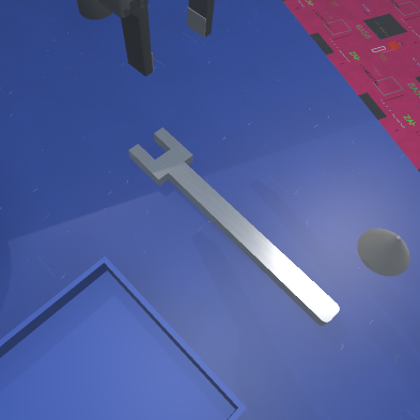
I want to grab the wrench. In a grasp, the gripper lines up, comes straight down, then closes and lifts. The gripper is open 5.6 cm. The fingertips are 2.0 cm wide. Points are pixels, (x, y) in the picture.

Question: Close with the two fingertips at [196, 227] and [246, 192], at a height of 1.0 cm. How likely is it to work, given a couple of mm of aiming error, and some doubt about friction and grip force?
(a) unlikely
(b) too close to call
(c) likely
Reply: b
